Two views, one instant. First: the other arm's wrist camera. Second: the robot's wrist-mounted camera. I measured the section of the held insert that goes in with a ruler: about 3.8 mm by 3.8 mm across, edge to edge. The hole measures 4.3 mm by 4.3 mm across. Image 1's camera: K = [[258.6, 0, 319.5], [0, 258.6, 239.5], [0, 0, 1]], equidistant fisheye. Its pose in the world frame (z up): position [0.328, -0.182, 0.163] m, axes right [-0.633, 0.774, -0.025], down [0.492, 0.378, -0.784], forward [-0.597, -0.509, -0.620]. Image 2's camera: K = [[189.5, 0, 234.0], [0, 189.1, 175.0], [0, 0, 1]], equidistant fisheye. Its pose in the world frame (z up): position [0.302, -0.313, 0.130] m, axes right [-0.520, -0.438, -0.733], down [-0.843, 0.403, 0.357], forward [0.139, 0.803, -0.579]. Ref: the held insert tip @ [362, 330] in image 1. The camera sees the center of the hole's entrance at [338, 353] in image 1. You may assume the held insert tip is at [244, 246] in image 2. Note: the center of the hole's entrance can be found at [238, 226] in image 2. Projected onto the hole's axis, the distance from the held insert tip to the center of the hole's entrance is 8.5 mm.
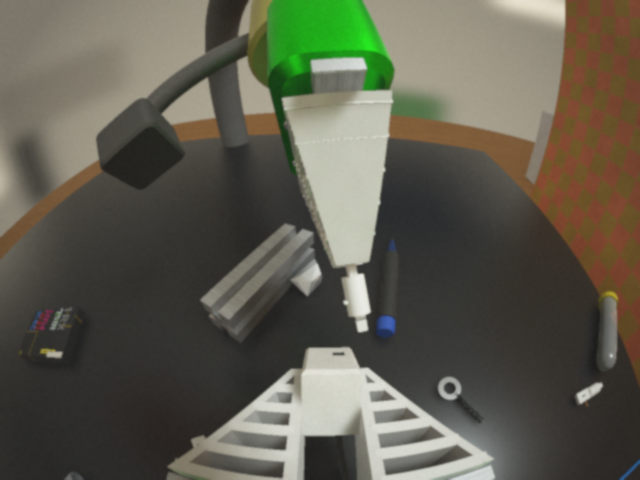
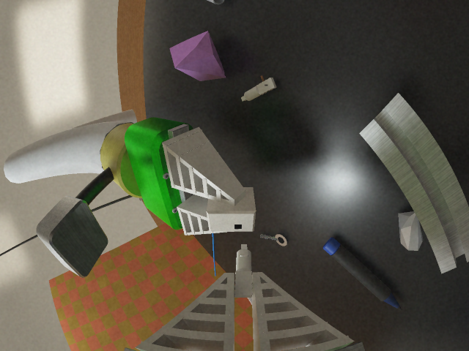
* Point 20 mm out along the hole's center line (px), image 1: [338, 303]
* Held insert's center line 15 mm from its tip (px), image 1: [355, 293]
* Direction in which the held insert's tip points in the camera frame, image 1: [0.19, 0.98, -0.11]
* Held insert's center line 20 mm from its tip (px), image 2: [243, 269]
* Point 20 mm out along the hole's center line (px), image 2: [238, 252]
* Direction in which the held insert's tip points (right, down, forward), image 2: [0.05, -0.38, 0.92]
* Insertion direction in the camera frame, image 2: [0.00, -0.55, 0.84]
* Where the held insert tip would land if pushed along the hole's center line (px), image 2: [243, 236]
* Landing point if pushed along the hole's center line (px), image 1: [362, 350]
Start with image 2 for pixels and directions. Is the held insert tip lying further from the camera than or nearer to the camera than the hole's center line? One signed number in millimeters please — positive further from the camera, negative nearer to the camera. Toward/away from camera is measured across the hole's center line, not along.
+9.9
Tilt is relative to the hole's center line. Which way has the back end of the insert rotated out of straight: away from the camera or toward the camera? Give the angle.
Toward the camera, 11°
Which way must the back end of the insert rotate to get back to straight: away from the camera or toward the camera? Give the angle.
Away from the camera, 11°
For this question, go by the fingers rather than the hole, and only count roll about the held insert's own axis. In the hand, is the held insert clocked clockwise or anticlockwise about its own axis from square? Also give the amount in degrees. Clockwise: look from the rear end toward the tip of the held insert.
Unclear from this view: probably between 32° clockwise and 7° anticlockwise. I'd look again from closer, or from another side.
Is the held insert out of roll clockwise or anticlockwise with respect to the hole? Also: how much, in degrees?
Unclear from this view: probably between 32° clockwise and 7° anticlockwise. A closer look or another angle would help.
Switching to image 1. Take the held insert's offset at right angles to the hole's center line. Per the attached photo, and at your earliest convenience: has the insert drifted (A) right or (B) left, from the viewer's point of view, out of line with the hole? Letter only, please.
A
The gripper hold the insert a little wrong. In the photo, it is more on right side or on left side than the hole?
Right side
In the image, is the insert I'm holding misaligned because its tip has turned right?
Yes
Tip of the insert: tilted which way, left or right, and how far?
10° to the right
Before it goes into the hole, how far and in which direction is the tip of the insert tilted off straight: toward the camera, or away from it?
4° away from the camera
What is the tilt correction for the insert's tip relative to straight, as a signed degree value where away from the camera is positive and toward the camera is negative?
-4°
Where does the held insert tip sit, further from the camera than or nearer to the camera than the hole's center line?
Further
